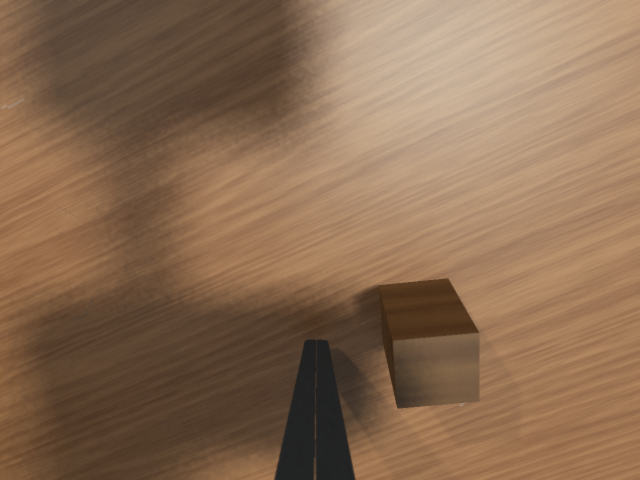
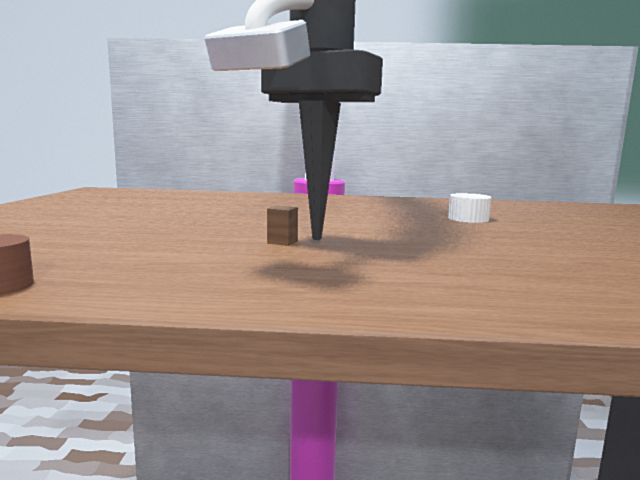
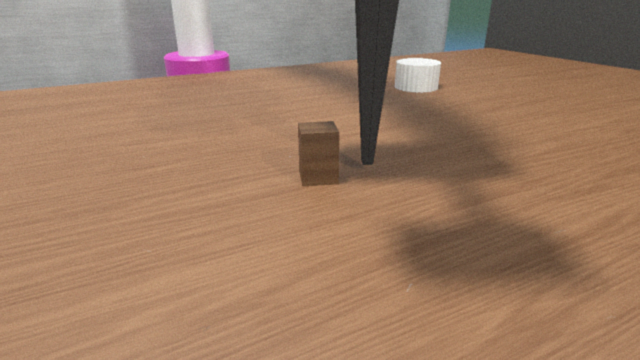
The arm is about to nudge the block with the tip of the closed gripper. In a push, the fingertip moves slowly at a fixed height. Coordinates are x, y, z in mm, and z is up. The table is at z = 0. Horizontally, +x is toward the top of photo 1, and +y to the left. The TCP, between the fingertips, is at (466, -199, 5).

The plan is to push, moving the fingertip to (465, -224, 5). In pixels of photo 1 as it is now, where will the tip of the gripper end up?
(395, 347)

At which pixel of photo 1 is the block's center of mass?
(424, 338)

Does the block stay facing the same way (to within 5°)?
No.

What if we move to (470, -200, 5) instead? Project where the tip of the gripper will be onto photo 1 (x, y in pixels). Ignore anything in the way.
(320, 335)
